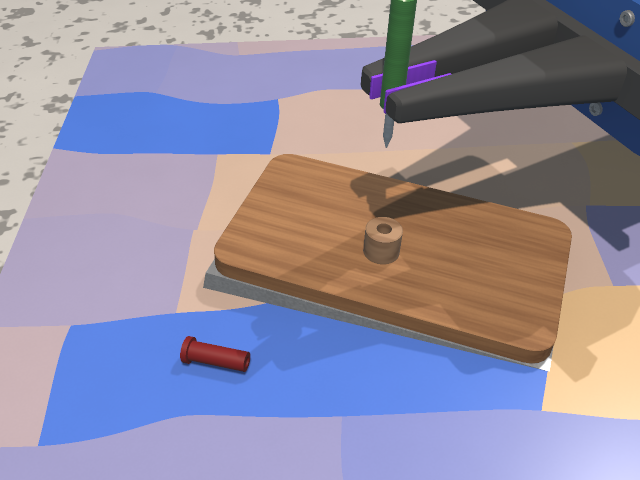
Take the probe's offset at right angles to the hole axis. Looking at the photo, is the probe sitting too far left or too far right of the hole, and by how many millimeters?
Too far left, 3 mm
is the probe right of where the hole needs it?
no
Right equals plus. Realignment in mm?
3 mm
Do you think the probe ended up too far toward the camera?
No
